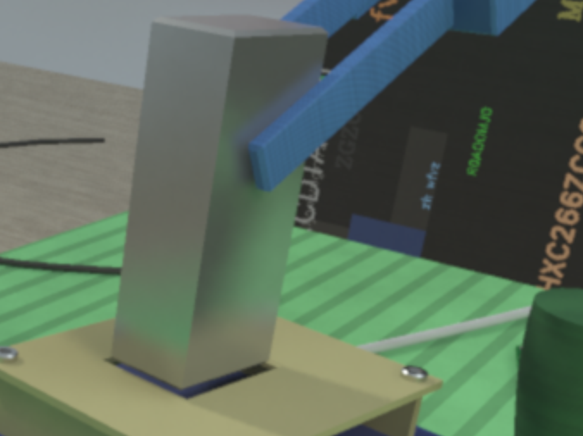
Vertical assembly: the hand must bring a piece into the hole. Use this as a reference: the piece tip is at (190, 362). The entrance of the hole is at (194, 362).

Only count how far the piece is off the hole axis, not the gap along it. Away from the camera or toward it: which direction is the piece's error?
Toward the camera.
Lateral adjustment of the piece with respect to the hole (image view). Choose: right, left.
Right
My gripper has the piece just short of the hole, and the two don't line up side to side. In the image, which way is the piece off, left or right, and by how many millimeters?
Left, 1.1 mm
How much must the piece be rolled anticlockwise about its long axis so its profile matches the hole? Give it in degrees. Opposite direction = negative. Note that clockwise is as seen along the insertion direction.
0
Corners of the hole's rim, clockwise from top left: (107, 360), (201, 332), (279, 364), (186, 397)
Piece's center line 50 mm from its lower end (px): (219, 169)
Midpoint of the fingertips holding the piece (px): (207, 158)
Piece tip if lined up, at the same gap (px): (195, 356)
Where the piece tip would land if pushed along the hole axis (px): (189, 368)
